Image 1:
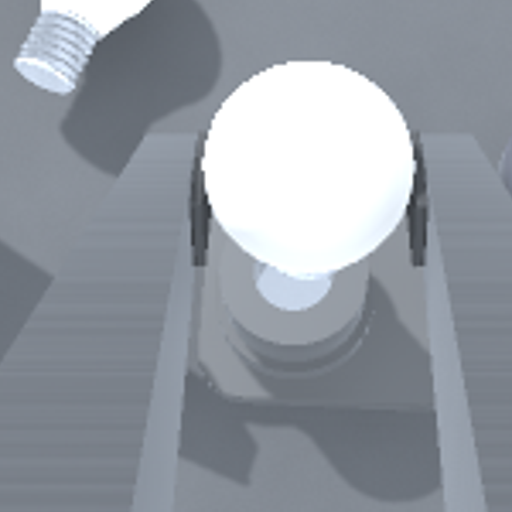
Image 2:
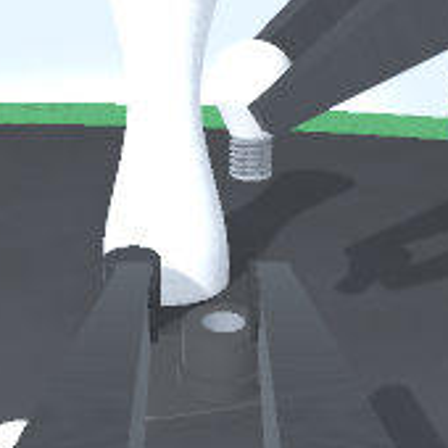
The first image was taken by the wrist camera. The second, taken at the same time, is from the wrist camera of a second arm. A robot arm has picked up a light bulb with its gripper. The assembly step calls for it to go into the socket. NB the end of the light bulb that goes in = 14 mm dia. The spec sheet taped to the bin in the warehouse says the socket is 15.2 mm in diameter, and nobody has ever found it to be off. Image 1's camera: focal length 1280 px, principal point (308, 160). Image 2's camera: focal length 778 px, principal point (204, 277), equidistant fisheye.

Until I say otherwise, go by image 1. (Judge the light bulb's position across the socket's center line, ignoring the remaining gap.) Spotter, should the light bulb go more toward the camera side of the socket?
No

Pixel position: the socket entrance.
(293, 271)

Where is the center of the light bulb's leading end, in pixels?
(308, 238)

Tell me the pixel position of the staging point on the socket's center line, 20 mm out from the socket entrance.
(292, 240)

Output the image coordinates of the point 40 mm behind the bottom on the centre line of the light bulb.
(308, 139)

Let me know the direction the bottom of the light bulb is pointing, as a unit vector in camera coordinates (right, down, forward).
[0.00, 0.36, 0.93]

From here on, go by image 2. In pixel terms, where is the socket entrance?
(223, 321)

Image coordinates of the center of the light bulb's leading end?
(250, 174)

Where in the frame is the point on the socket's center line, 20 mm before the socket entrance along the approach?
(224, 268)

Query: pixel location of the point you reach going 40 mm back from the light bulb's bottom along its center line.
(253, 52)

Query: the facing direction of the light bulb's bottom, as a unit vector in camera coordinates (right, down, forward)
[-0.01, 0.91, 0.41]

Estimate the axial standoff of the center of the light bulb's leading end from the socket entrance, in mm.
51 mm

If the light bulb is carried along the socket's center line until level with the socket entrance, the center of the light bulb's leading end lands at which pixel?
(245, 314)

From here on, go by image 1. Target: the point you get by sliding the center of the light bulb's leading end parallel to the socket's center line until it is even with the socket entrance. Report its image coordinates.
(308, 319)
